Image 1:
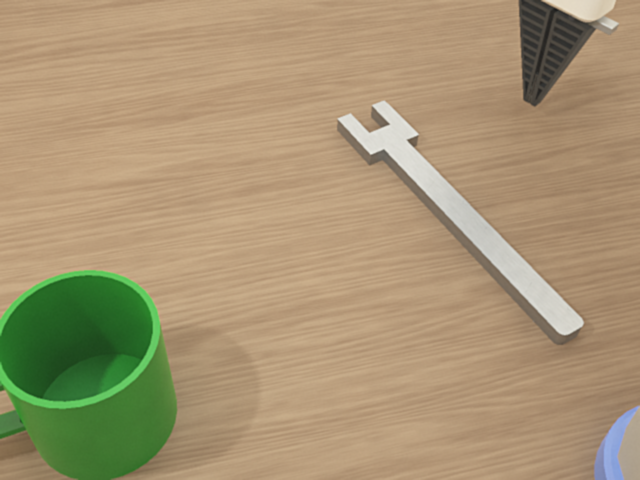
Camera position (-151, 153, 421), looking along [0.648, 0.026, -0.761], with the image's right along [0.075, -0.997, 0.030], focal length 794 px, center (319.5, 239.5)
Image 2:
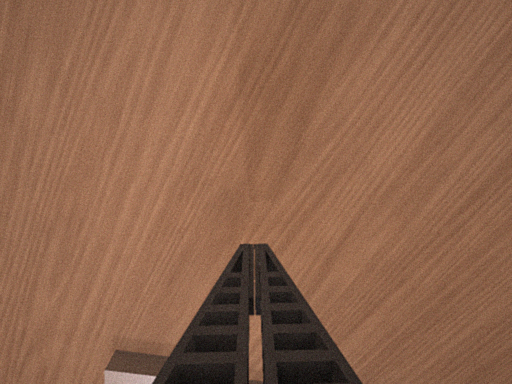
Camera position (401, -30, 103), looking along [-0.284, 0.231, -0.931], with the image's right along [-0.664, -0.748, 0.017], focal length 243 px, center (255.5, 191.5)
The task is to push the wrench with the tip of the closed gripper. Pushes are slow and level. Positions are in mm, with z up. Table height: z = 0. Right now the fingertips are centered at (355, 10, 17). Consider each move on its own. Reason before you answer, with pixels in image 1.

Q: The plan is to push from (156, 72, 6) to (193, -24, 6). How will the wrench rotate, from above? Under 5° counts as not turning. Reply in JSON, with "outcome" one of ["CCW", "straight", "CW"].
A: Center of mass: (444, 202)
Path: (460, 306) to (601, 273)
Looking along the push, its line passes 88 mm right of the center of mass.
Pushing on the right turns it counterclockwise.
Answer: {"outcome": "CCW"}

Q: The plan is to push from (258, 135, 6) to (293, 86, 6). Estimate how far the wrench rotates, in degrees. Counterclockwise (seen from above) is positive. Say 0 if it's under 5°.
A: Center of mass: (444, 202)
Path: (368, 186) to (434, 157)
Looking along the push, its line passes 41 mm left of the center of mass.
Pushing on the left turns it clockwise.
Answer: -16

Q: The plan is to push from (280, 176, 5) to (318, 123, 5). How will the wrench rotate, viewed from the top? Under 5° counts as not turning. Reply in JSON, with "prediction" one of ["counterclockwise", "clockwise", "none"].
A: Center of mass: (444, 202)
Path: (315, 162) to (386, 133)
Looking along the push, its line passes 83 mm left of the center of mass.
Pushing on the left turns it clockwise.
Answer: {"prediction": "clockwise"}

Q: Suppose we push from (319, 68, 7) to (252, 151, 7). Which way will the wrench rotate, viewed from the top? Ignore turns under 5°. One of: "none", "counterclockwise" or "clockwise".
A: Center of mass: (444, 202)
Path: (457, 136) to (346, 189)
Looking along the push, its line passes 48 mm right of the center of mass.
Pushing on the right turns it counterclockwise.
Answer: counterclockwise

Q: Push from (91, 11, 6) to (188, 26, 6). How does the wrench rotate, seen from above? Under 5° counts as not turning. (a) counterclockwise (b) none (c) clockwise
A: Center of mass: (444, 202)
Path: (568, 403) to (527, 272)
Looking along the push, its line passes 44 mm right of the center of mass.
Pushing on the right turns it counterclockwise.
Answer: a
